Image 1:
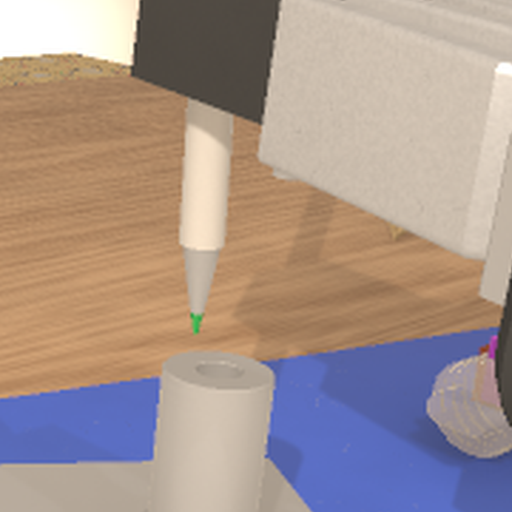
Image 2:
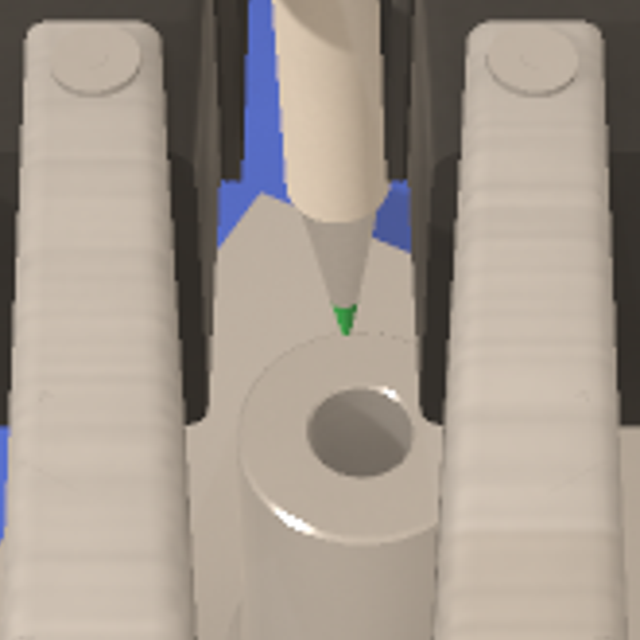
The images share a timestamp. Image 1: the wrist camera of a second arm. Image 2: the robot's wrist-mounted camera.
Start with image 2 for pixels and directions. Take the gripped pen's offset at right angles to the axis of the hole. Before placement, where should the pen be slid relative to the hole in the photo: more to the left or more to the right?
It should be slid more to the right.
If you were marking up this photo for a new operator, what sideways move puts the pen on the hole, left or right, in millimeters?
Right, 1 mm
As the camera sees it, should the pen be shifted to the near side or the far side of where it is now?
the near side
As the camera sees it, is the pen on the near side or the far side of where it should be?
the far side
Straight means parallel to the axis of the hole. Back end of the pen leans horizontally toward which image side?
Left
